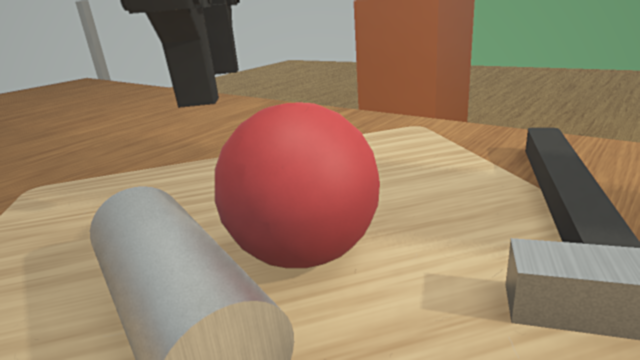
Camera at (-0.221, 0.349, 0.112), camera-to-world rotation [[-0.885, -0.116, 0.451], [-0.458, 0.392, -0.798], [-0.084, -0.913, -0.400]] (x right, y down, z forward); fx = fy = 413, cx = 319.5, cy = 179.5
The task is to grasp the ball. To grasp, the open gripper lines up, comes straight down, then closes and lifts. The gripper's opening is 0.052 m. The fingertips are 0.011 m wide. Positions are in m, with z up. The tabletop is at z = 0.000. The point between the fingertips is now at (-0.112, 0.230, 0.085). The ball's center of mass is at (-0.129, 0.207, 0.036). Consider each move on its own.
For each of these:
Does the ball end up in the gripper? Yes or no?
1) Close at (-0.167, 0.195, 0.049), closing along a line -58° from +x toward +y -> No
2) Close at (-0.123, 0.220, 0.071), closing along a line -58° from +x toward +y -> No
